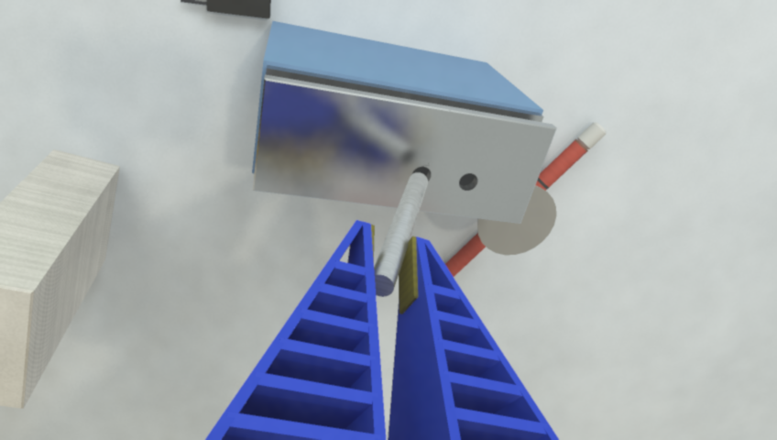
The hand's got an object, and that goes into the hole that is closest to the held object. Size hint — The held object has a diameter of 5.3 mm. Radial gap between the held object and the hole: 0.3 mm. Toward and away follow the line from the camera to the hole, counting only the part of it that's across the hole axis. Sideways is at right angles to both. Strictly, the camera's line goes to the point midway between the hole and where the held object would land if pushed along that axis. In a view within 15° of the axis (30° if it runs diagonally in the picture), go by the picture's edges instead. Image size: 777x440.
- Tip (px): [418, 181]
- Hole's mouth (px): [421, 175]
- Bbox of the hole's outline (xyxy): [411, 166, 431, 184]
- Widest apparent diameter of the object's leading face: 19 px
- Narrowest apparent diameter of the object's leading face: 17 px
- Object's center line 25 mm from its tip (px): [402, 224]
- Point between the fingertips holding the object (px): [387, 239]
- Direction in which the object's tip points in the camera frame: [0.20, -0.47, 0.86]
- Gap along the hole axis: 0.008 m
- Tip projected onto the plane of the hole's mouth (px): [412, 168]

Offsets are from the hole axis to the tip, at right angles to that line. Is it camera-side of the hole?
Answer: Yes.

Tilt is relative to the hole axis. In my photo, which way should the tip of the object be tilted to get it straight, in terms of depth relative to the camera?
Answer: Toward the camera

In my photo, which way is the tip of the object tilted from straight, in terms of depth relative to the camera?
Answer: Away from the camera

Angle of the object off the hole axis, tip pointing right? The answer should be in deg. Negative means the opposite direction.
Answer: 17

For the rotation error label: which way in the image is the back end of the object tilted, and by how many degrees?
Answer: Left, 17°

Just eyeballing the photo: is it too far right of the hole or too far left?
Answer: It's too far left.

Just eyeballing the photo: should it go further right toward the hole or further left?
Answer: It should go further right.

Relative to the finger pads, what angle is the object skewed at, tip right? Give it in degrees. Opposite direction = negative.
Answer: 18
